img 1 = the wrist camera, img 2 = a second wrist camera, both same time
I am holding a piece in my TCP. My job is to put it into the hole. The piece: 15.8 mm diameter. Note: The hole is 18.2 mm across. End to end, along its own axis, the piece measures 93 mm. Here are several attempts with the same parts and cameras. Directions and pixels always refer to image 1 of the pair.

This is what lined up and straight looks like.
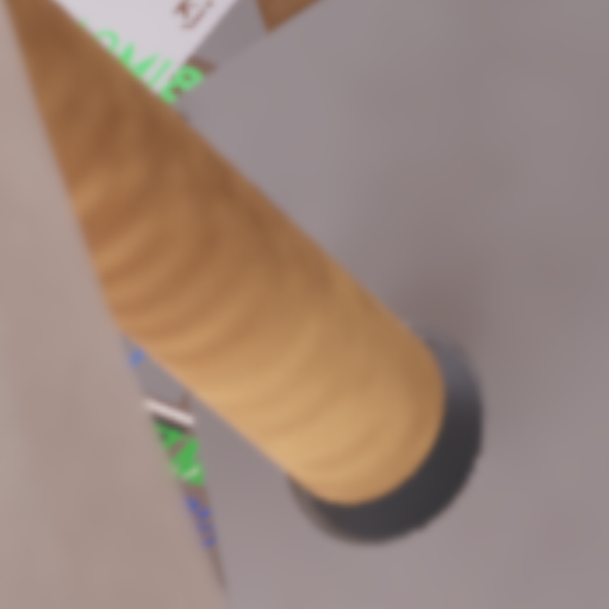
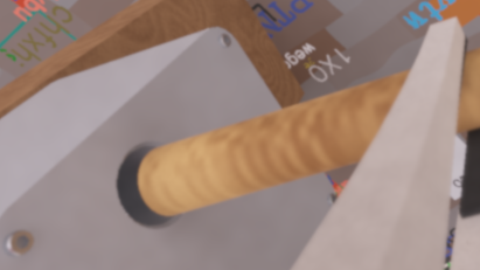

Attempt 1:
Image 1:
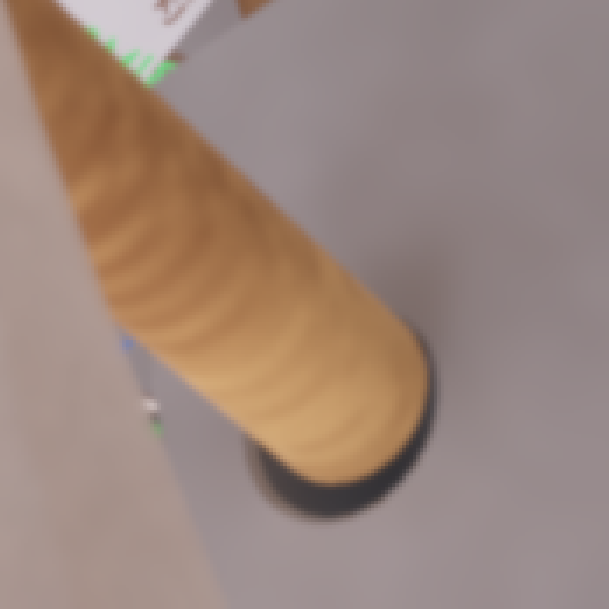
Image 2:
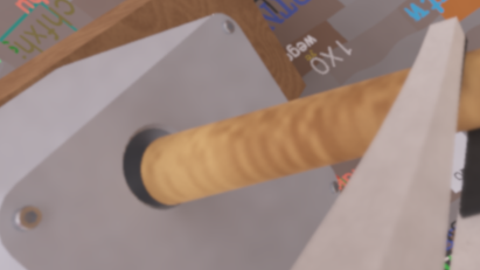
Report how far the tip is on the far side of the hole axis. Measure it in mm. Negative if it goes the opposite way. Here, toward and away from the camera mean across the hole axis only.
-0.8

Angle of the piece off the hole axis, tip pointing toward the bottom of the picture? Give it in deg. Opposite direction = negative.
0

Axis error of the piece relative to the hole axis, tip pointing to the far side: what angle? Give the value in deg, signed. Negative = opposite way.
2
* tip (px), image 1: (345, 391)

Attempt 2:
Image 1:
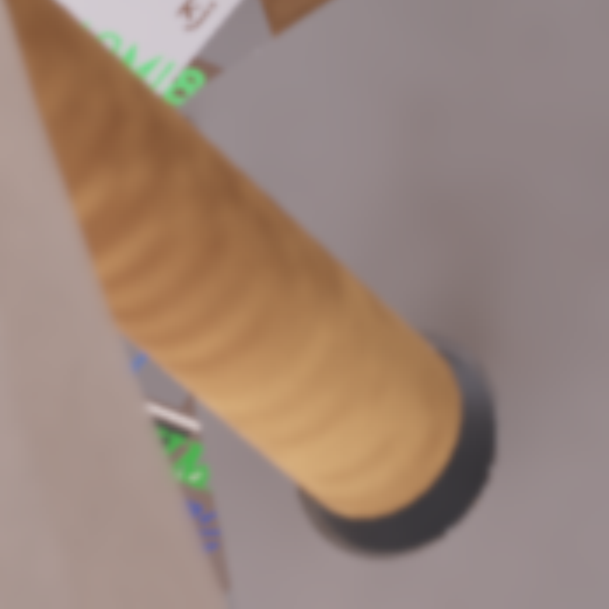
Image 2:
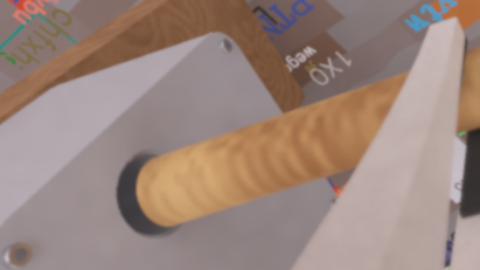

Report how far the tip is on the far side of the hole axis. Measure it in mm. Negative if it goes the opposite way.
-0.1

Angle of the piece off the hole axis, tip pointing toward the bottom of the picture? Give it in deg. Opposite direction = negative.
0

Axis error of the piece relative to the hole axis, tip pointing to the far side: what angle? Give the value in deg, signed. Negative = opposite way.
-2
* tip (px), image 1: (377, 423)

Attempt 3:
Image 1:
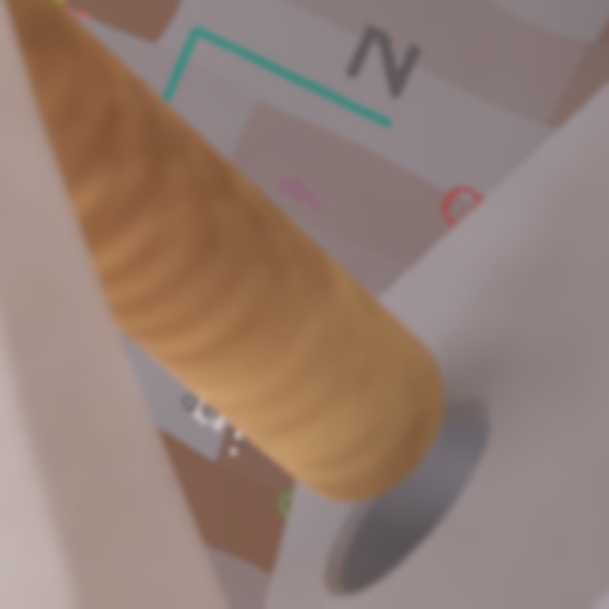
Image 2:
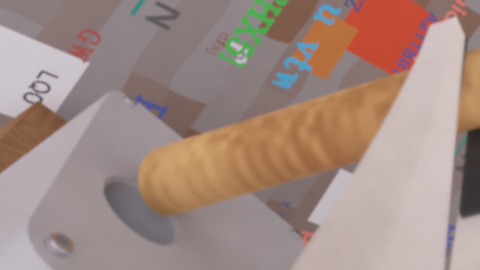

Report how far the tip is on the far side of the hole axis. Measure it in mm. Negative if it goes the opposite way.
5.2

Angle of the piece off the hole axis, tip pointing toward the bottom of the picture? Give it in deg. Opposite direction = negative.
-2

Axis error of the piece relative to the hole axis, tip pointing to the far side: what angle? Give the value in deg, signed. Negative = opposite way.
33
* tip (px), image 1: (360, 410)

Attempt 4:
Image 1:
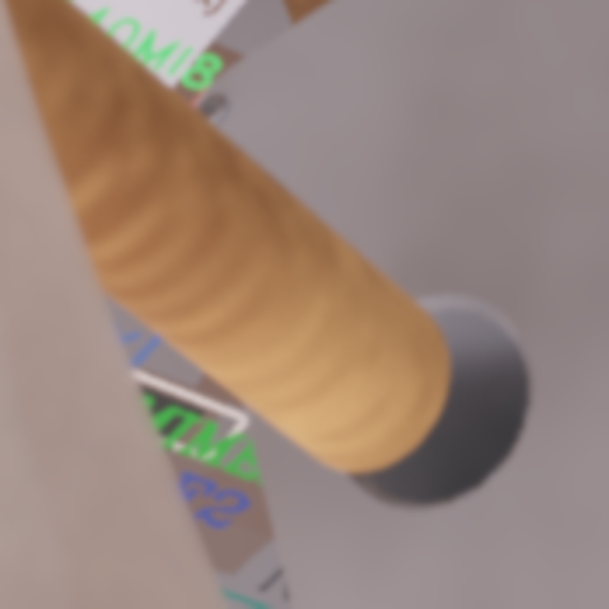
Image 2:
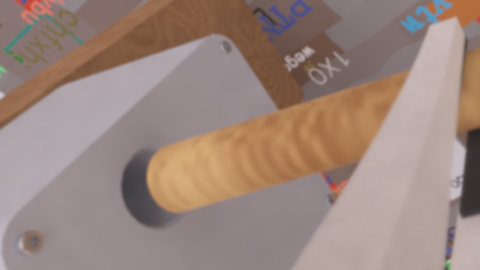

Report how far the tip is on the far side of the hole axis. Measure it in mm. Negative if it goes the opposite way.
-0.9

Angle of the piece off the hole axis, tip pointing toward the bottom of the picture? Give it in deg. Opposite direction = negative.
-2

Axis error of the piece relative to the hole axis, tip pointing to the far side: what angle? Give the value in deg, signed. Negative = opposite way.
1
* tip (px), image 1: (368, 380)

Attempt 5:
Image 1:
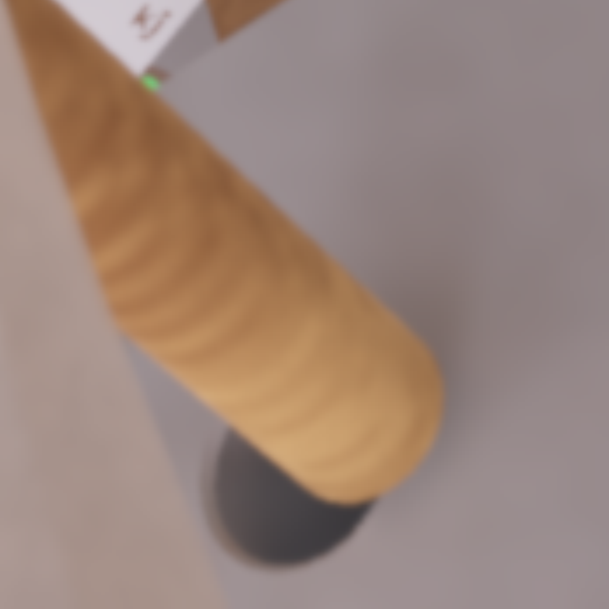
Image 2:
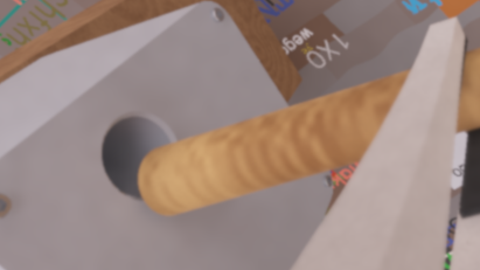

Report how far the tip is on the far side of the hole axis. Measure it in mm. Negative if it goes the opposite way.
-4.0

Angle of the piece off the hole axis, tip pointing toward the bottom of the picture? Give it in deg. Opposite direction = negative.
0

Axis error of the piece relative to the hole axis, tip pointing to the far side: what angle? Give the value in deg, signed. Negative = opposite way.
0
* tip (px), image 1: (360, 410)
